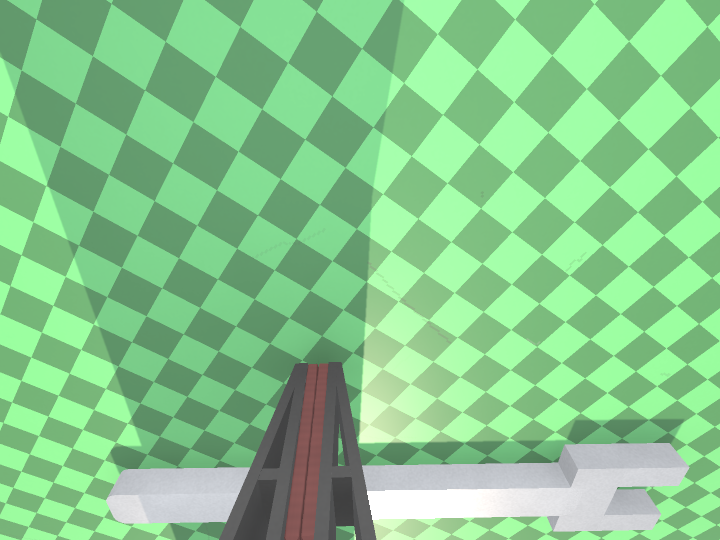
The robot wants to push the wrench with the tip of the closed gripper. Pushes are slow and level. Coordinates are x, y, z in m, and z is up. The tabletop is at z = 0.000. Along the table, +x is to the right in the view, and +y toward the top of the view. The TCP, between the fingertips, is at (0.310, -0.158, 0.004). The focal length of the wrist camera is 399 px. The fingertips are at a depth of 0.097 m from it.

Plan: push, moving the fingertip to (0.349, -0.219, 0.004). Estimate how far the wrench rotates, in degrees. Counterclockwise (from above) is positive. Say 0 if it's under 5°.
0
